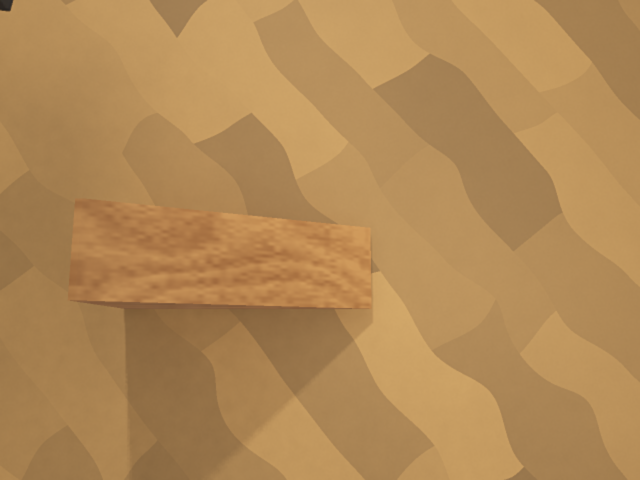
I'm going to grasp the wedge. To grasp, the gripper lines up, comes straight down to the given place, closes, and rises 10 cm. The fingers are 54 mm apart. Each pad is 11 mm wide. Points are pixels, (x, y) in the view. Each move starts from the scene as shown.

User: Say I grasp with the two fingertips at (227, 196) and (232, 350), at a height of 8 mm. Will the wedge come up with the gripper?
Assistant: Yes.

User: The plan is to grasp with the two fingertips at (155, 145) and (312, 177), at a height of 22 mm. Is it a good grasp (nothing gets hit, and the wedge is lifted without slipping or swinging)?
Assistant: No

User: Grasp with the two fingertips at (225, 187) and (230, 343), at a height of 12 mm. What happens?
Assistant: It's held firmly, and lifts cleanly.
